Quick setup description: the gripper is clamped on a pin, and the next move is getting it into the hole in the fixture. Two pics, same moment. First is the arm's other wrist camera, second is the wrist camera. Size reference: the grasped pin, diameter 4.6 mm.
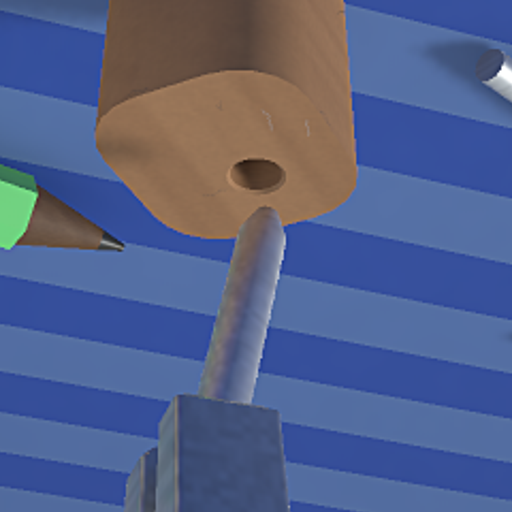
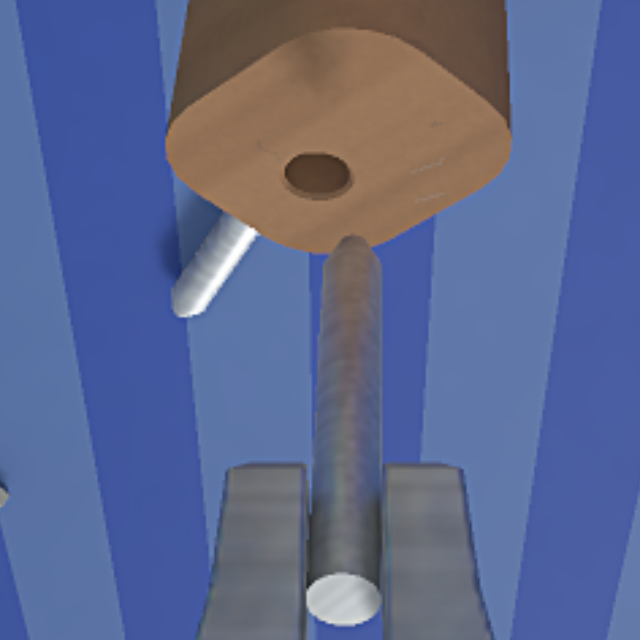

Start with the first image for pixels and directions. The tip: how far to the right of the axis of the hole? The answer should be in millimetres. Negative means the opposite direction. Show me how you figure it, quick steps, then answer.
Tip at x=267, y=214, hole at x=256, y=177
Gap along the axis ≈ 6.6 mm
Pushed straight in, it lands at x=266, y=158
Its miss has a component of 10.5 px right
Scale that way ≈ 9.87 px/mm
Offset = 10.5 / 9.87 = 1.1 mm
Answer: 1.1

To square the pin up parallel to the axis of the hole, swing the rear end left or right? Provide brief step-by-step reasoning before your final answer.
Tip at x=267, y=214
10 mm back along its center line: x=247, y=299
If it were straight, that would be at x=268, y=307
The difference has a component of 21.4 px left
At about 11.02 px/mm, that's 21.4 / 11.02 = 1.9 mm
Its rear end leans asin(1.9 / 10) = 11° that way, so its tip points right
Answer: right

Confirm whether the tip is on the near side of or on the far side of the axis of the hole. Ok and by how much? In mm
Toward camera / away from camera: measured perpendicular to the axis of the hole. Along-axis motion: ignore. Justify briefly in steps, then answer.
The first image: tip at x=267, y=214, hole at x=256, y=177
The second image: tip at x=353, y=246, hole at x=317, y=176
Let g be the gap along the axis, d the offset away from the first image's camera, and s the offset to the right in the first image
s ≈ 1.1 mm
In the first image it looks 3.5 mm out along the axis: 0.81 g + 0.59 d = 3.5
In the second image it looks 3.2 mm across the axis (right is positive): -0.92 d + 0.39 s = 3.2
Solving: g = 6.5 mm, d = -3.0 mm
Answer: 3.0 mm to the near side

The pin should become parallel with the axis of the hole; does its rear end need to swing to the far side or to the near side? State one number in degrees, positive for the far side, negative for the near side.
5
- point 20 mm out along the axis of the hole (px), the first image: x=257, y=359
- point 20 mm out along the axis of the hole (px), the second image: x=300, y=399
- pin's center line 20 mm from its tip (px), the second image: x=347, y=449
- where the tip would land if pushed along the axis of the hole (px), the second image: x=356, y=178

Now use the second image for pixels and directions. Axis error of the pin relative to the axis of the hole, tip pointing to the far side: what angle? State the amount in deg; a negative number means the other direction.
12

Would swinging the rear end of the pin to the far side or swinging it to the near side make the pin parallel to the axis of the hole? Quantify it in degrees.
12° to the far side

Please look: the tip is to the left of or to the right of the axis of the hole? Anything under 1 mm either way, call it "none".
right

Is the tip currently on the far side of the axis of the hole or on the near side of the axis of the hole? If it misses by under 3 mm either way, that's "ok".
ok
